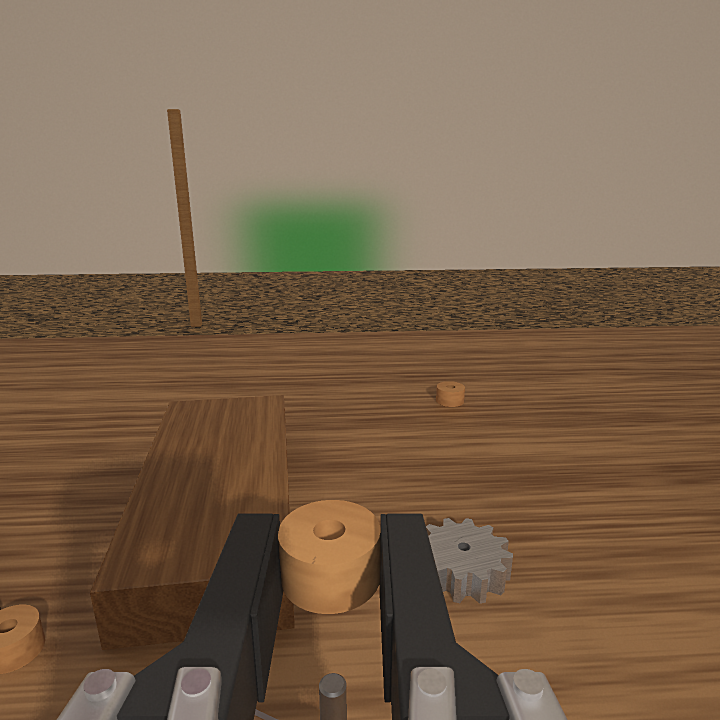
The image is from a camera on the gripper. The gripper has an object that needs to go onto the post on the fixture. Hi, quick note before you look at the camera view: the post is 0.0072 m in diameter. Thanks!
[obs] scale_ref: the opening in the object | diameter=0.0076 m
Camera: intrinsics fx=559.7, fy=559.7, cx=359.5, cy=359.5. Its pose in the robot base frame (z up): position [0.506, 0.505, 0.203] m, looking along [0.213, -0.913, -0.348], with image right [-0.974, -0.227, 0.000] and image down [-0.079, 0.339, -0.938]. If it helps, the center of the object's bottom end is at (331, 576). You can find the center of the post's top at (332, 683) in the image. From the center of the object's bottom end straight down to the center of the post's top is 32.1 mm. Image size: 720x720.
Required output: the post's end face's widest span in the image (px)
22 px

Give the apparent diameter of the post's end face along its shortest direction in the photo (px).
20 px

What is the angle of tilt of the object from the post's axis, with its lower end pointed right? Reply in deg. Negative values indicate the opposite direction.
1

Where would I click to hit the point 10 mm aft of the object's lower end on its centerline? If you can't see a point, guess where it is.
(329, 543)

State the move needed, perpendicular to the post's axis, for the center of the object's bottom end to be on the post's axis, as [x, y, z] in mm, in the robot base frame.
[-0.5, 2.6, 0.0]

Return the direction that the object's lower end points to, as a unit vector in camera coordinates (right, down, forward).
[0.01, 0.94, 0.35]

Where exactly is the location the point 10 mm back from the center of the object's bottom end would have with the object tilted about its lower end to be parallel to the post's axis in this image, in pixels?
(330, 543)

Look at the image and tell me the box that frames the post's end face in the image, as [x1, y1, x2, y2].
[321, 673, 343, 693]

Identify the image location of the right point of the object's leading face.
(380, 574)

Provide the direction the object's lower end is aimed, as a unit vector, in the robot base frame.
[-0.01, 0.00, -1.00]

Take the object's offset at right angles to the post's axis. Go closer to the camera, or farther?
Closer.

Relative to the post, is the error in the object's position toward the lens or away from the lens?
Away from the lens

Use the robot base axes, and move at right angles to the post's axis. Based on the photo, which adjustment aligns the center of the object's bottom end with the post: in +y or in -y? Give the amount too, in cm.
+y, 0.3 cm

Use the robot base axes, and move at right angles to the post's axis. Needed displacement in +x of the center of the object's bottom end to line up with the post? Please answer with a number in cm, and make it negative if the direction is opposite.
-0.1
